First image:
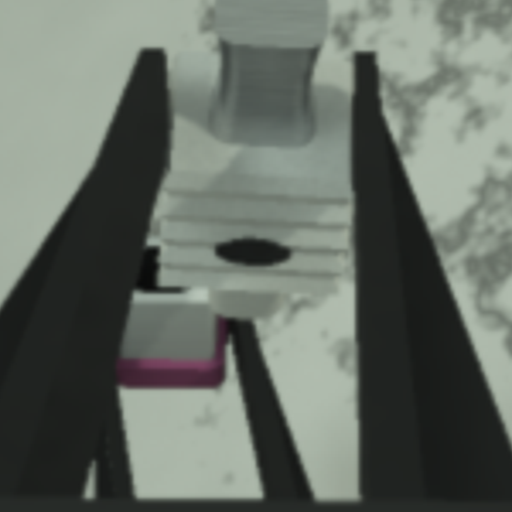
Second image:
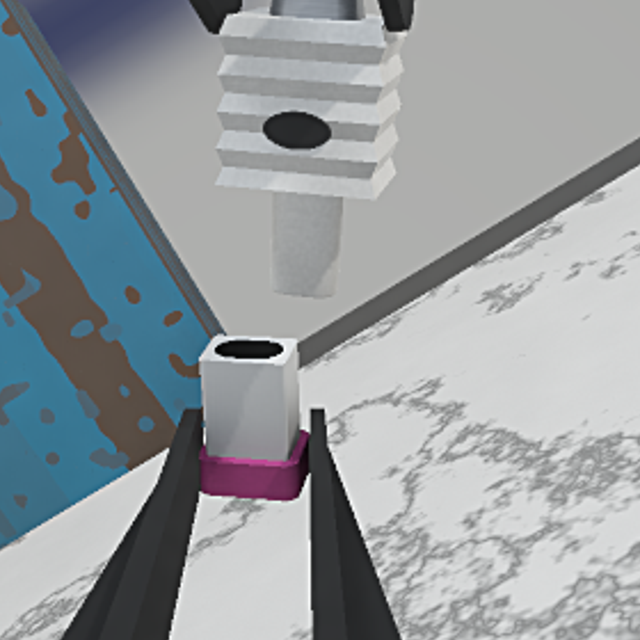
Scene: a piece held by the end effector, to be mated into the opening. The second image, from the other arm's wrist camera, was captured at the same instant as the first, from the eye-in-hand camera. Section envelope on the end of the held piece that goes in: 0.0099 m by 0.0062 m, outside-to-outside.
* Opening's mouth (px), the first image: (162,269)
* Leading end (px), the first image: (245,299)
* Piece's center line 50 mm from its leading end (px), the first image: (269,43)
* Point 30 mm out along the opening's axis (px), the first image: (150,151)
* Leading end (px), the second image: (303,290)
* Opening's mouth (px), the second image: (248,349)
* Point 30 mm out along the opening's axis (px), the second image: (238,166)
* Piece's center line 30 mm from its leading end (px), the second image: (314,77)
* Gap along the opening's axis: 15.5 mm
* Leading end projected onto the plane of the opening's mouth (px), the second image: (306,388)
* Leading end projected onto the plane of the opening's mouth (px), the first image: (247,354)
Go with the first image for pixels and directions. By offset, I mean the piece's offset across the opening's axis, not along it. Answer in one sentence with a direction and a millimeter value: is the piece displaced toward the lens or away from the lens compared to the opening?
It is displaced 14.3 mm toward the lens.
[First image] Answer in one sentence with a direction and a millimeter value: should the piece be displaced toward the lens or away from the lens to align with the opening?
It should be displaced 14.3 mm away from the lens.
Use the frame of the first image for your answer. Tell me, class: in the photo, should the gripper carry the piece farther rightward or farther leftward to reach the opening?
It should carry it farther leftward.
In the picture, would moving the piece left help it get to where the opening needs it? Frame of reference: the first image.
Yes
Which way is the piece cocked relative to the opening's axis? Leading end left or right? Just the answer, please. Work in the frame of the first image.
Left
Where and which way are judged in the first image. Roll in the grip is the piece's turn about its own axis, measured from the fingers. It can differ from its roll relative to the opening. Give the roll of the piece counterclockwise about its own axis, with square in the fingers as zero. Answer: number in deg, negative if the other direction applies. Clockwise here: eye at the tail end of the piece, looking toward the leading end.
0.1
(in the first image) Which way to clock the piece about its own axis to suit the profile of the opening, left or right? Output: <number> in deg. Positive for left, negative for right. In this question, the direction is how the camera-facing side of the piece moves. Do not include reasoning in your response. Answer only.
-0.8
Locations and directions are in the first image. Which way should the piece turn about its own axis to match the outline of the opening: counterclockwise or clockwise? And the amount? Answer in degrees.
Counterclockwise, 0.8 degrees
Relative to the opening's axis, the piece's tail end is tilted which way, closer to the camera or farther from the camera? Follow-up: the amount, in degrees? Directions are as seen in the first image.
Farther, 4.5 degrees
